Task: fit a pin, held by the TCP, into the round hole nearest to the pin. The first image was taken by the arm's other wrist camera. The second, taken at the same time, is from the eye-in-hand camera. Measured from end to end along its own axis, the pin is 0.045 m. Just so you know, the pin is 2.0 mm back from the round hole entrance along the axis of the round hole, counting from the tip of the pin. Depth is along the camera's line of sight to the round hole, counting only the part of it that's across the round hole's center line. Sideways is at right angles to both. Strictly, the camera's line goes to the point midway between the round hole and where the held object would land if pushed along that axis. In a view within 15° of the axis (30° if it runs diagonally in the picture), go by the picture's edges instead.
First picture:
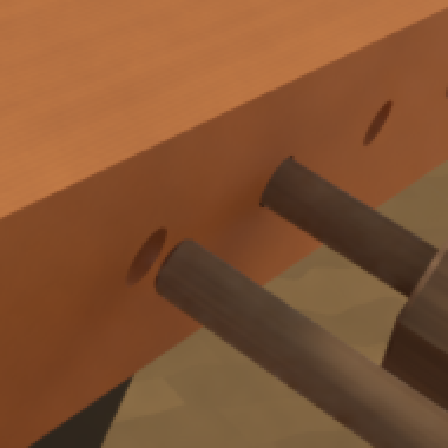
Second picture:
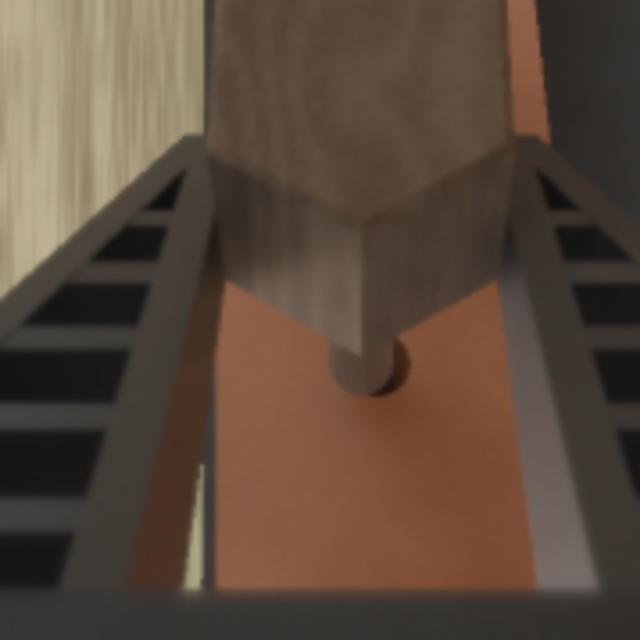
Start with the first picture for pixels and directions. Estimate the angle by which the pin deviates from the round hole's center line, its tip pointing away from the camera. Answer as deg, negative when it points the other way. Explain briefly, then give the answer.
Tip at (170, 263)
10 mm back along its center line: (295, 350)
If it were straight, that would be at (295, 350)
The difference has a component of 0.0 px away from the camera
At about 2.82 px/mm, that's 0.0 / 2.82 = 0.0 mm
Its tail end leans asin(0.0 / 10) = 0° that way
=> 0

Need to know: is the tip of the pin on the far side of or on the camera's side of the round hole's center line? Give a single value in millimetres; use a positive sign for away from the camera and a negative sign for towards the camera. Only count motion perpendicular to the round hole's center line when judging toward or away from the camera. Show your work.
The first picture: tip at (170, 263), round hole at (146, 256)
The second picture: tip at (361, 365), round hole at (376, 363)
Let g be the gap along the axis, d the offset away from the first picture's camera, and s the offset downward in the first picture
s ≈ -0.6 mm
In the first picture it looks 1.6 mm out along the axis: 0.97 g + 0.26 d = 1.6
In the second picture it looks -0.2 mm out along the axis: 0.35 g + 0.84 d - 0.4 s = -0.2
Solving: g = 2.0 mm, d = -1.4 mm
=> -1.4
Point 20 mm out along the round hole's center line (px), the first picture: (402, 435)
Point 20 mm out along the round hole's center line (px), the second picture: (378, 254)
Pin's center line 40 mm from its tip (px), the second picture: (361, 113)
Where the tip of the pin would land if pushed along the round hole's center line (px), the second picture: (361, 375)
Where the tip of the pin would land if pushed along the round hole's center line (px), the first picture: (146, 247)
